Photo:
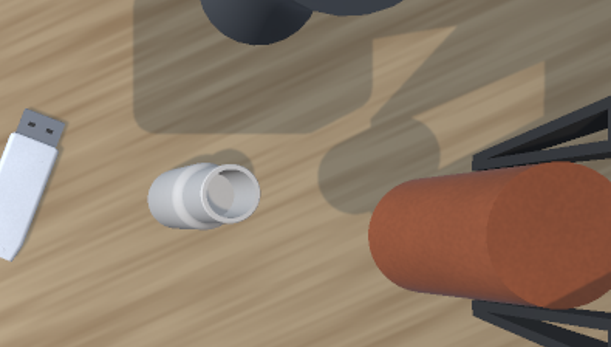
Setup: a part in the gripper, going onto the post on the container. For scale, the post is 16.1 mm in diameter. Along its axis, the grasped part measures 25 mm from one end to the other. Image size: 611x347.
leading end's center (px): (424, 235)
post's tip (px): (231, 193)
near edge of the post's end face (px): (201, 194)
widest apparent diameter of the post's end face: 60 px
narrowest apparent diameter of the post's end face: 59 px
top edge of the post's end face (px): (230, 163)
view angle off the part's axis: 40°
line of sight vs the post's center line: 26°

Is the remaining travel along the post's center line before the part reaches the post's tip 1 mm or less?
no
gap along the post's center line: 40.9 mm
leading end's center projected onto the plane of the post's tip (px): (299, 231)

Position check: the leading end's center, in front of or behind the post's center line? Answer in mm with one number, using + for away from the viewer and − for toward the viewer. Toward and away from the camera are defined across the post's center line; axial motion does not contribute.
18.1

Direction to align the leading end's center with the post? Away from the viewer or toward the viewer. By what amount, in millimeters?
toward, 18.1 mm

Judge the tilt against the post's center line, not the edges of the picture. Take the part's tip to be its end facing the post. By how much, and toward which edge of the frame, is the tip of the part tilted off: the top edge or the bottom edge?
2° toward the bottom edge

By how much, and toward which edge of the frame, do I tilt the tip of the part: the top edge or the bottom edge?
2° toward the top edge
